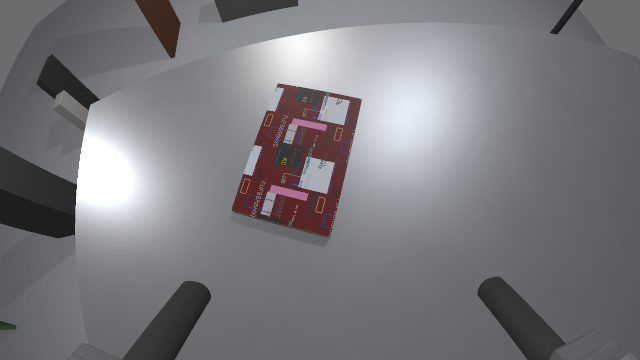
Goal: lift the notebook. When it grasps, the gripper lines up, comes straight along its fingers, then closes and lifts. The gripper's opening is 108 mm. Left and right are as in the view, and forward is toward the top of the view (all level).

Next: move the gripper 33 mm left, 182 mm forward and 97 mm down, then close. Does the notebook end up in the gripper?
No.

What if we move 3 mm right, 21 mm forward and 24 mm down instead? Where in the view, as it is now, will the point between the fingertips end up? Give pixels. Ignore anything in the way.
(351, 247)

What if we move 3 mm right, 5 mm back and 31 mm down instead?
(348, 300)

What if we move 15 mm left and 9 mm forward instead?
(311, 276)

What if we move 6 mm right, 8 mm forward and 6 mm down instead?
(364, 277)
